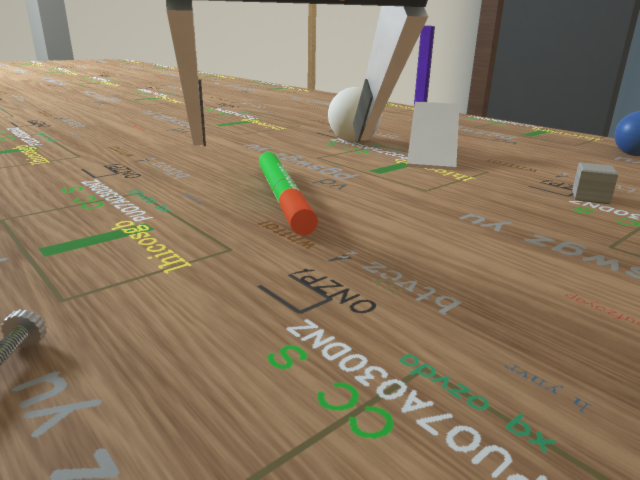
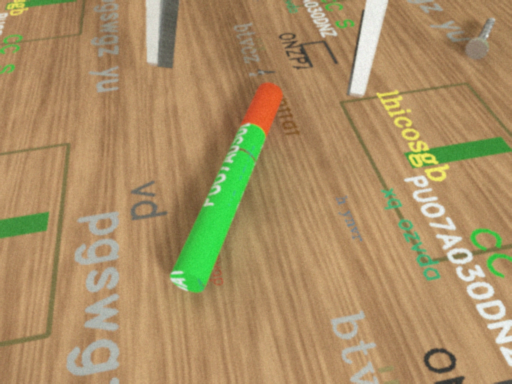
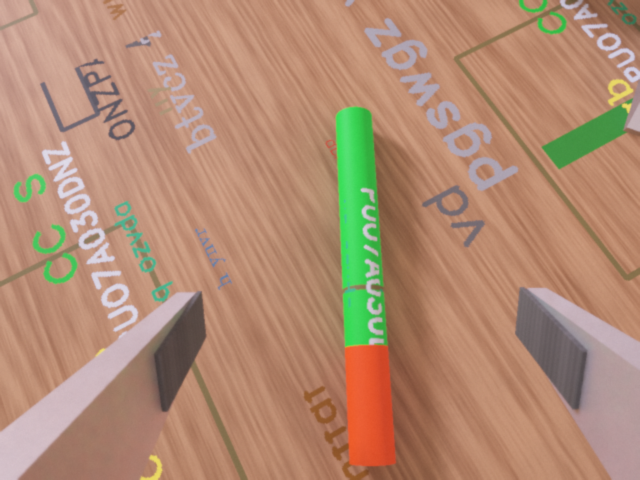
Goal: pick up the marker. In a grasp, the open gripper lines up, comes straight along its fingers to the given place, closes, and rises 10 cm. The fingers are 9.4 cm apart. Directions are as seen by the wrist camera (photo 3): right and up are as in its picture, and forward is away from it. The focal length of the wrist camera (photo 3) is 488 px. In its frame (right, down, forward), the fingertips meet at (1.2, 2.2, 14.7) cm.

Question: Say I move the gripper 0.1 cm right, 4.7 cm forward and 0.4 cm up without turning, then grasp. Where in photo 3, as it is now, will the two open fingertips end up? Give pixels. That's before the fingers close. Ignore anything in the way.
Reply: (236, 285) and (472, 282)

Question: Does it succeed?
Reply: Yes

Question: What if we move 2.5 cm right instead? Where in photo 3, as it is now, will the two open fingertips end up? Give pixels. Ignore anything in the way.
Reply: (286, 314) and (599, 310)

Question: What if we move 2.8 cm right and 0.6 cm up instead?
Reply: (297, 295) and (612, 291)
